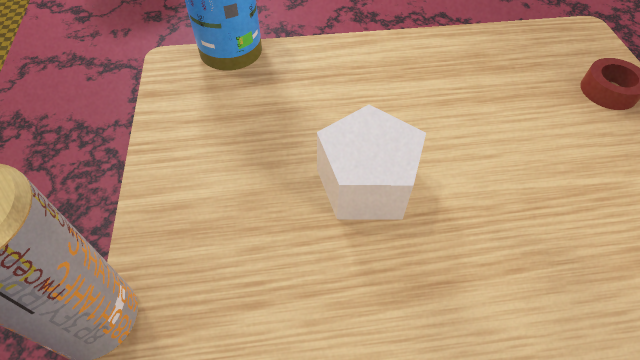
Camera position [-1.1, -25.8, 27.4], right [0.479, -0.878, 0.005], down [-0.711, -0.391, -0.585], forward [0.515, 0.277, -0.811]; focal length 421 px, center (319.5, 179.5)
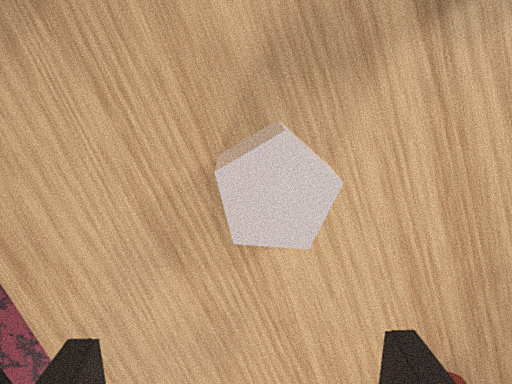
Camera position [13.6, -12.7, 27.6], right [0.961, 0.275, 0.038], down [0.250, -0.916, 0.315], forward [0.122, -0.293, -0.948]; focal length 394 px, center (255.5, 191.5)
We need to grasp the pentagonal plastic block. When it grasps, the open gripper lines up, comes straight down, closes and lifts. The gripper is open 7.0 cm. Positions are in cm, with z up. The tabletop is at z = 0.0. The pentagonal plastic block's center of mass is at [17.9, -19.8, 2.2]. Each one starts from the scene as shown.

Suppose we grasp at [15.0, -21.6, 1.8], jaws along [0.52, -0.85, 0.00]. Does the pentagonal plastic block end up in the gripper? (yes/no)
yes

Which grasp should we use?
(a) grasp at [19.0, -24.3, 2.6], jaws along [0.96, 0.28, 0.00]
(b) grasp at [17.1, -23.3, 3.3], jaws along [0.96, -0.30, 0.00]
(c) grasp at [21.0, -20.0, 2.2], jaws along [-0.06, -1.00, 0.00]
(c)

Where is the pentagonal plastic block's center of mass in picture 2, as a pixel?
[274, 186]

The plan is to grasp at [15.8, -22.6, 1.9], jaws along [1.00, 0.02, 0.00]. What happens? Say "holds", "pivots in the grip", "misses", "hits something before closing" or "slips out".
hits something before closing

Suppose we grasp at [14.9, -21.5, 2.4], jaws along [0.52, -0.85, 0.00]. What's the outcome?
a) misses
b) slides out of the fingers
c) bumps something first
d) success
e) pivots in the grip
d

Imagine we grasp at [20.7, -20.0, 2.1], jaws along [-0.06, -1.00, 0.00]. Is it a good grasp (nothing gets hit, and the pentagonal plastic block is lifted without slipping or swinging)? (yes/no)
yes

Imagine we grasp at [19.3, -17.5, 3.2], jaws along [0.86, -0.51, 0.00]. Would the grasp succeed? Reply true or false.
true

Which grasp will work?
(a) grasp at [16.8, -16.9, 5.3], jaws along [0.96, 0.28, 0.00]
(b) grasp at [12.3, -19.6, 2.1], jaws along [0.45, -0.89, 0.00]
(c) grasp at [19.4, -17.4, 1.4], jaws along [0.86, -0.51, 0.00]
(c)
